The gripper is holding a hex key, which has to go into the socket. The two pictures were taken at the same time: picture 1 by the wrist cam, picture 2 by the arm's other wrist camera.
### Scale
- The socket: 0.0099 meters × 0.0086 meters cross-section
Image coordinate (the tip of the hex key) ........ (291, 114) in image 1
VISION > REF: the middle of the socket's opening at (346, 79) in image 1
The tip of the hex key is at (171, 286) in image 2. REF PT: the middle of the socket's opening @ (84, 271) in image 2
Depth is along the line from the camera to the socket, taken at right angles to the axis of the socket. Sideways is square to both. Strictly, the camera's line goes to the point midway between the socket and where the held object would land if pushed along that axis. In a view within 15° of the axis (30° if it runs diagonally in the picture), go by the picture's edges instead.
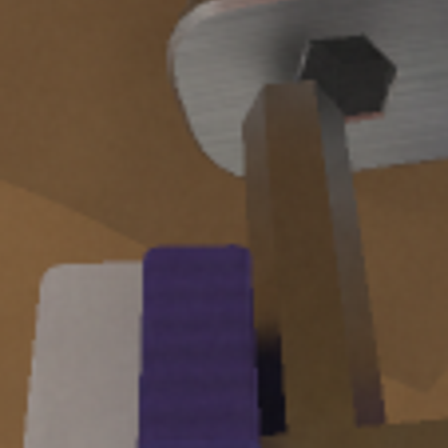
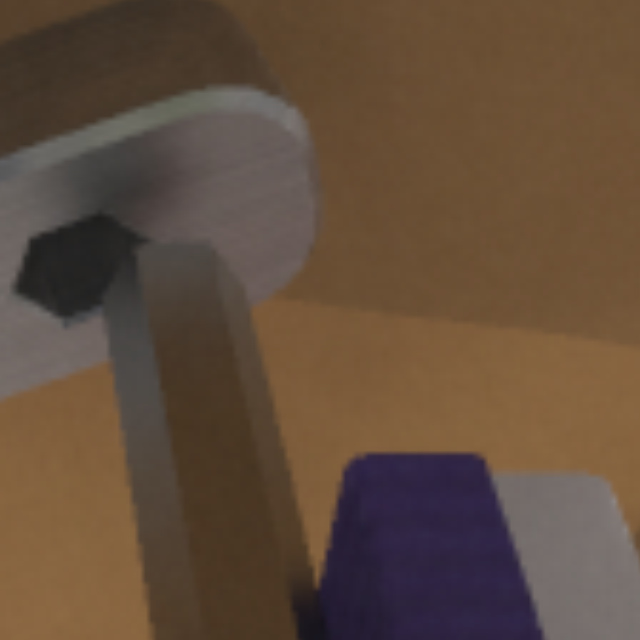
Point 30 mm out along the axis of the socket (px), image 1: (307, 274)
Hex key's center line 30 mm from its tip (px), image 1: (314, 351)
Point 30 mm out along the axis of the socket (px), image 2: (226, 611)
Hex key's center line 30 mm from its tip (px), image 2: (237, 620)
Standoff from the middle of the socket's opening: 4.5 mm
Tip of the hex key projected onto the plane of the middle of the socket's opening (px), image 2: (151, 243)
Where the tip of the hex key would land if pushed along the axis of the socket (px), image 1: (298, 90)
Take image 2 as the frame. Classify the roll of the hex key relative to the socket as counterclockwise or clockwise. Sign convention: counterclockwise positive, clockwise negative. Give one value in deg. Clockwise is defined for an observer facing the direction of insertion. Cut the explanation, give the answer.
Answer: -10.4
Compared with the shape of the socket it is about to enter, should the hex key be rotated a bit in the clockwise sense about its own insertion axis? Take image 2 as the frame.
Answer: No
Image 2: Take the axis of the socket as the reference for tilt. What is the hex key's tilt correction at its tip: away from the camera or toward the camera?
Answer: The tip needs 9.0° toward the camera.
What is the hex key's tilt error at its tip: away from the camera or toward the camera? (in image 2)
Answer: The tip is off by 9.0° away from the camera.
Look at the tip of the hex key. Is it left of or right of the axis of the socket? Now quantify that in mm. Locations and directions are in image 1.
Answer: Left, 4.3 mm
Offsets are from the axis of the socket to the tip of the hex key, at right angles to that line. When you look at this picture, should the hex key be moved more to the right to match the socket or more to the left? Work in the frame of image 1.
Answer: right
